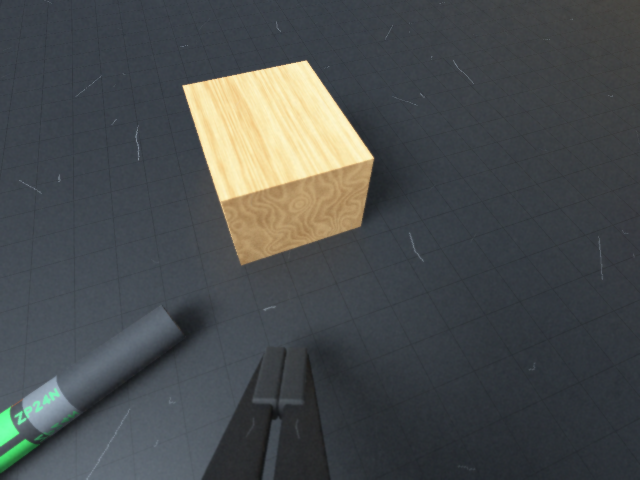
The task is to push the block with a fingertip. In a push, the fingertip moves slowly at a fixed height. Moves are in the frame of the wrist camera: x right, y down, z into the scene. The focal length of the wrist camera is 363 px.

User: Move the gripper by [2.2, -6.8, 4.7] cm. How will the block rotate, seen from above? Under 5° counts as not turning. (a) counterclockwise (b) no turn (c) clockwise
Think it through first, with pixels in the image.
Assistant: The push goes from [286, 355] to [340, 185].
In the image, it goes mostly up.
The center of mass is at [275, 158]. Projected to the push's height, it's at [276, 170].
The push's line passes right of the center of mass.
Pushing up, right of the center of mass, turns it counterclockwise.
Answer: a
